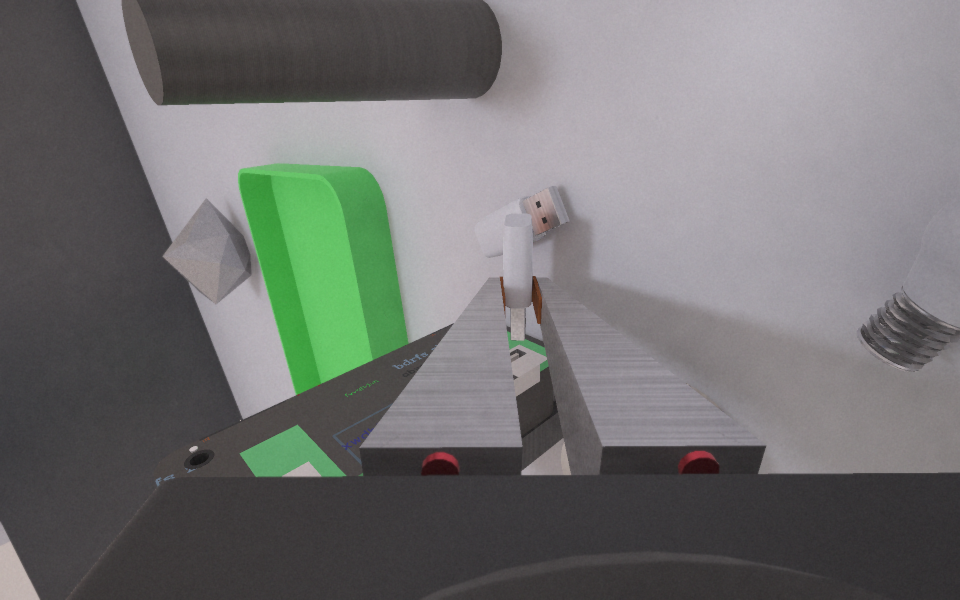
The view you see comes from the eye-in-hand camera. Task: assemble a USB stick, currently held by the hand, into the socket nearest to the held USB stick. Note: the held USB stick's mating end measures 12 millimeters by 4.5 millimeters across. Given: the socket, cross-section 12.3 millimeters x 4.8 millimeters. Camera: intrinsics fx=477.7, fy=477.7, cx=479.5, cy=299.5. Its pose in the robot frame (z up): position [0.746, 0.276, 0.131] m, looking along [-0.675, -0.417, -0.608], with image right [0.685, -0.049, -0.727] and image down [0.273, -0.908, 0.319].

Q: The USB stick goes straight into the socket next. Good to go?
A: No. Twist the USB stick 40° clockwise, as seen from its back end. Shift the USB stick 3.0 mm left and 5.6 mm away from the camera. Then slide it straight in.
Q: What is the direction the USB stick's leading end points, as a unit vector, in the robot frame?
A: [-0.03, -1.00, -0.01]
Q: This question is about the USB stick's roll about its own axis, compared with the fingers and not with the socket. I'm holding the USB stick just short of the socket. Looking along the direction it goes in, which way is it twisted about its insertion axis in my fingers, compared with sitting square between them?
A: Clockwise
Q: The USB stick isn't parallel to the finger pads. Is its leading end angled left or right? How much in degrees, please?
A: right, 2°
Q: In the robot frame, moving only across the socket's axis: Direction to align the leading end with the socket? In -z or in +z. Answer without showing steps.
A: -z
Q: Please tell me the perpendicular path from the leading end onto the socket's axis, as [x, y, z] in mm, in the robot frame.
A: [-6.1, 0.0, -2.0]
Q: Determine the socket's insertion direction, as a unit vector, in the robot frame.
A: [0.00, -1.00, 0.00]
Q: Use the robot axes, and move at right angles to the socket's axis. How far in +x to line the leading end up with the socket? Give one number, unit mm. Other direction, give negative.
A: -6.1
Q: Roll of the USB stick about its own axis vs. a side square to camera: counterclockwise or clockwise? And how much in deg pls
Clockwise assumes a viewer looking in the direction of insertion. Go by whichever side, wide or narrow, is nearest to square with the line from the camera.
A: clockwise, 3°
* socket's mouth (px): (510, 357)
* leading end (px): (518, 331)
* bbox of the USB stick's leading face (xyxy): [510, 322, 526, 341]
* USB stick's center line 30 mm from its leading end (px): (518, 244)
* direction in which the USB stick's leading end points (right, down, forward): [0.04, 0.90, 0.44]
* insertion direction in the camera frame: [0.05, 0.91, 0.42]
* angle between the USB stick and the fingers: 88°
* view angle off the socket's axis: 58°
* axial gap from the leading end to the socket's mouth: 13.4 mm
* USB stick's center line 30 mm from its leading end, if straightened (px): (517, 243)
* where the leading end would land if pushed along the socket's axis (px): (519, 366)
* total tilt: 2°
